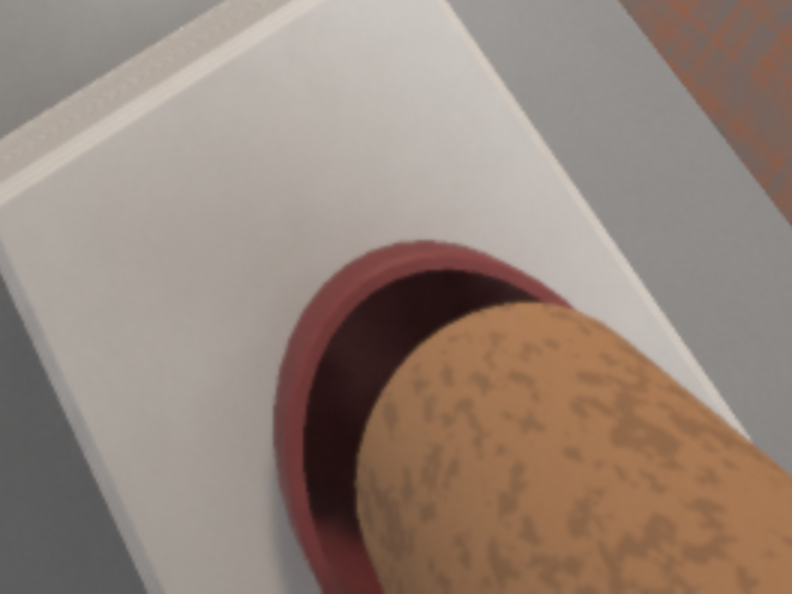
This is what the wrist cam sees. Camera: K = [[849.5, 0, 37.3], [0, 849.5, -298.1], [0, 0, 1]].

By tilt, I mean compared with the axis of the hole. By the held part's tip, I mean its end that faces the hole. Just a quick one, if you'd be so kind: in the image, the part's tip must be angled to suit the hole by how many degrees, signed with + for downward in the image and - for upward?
+21.2°

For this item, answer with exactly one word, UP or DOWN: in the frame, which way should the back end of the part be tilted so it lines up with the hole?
UP

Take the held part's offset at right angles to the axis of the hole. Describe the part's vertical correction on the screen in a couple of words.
Move it down

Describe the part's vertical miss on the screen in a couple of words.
Too far up

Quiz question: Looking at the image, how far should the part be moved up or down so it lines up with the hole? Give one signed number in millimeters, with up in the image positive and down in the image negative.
-2.9 mm

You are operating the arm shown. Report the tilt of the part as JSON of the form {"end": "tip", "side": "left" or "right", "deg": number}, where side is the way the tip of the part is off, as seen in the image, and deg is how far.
{"end": "tip", "side": "left", "deg": 5.5}

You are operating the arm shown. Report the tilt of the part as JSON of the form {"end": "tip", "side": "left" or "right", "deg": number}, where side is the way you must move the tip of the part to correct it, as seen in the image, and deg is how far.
{"end": "tip", "side": "right", "deg": 5.5}

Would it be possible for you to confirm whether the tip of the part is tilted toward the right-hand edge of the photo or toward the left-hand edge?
It is tilted toward the left-hand edge.
